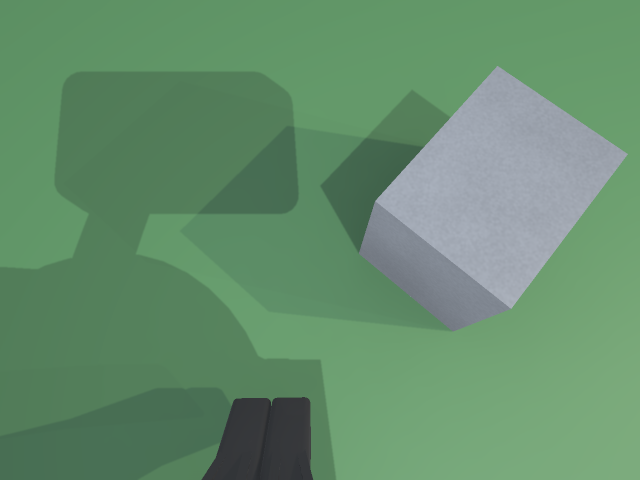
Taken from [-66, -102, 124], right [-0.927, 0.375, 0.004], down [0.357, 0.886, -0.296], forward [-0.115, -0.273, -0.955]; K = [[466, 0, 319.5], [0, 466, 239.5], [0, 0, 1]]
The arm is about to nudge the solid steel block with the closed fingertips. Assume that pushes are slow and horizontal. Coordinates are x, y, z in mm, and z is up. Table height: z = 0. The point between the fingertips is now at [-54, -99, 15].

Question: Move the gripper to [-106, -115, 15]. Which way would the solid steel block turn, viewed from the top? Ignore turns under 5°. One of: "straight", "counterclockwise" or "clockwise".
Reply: counterclockwise

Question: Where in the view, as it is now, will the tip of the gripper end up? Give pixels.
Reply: [451, 266]
